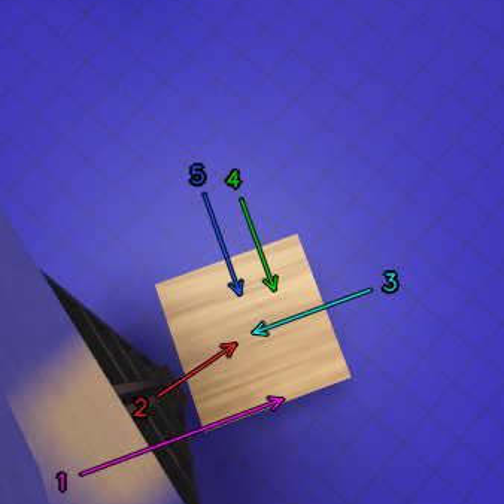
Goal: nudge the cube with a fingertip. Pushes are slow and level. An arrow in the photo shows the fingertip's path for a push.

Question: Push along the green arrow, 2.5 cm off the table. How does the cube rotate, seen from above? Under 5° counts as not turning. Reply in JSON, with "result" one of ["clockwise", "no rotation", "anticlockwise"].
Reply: {"result": "clockwise"}

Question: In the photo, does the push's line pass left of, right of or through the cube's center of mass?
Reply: Right of it

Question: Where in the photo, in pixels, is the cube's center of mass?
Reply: (254, 331)

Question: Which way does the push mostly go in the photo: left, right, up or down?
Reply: down
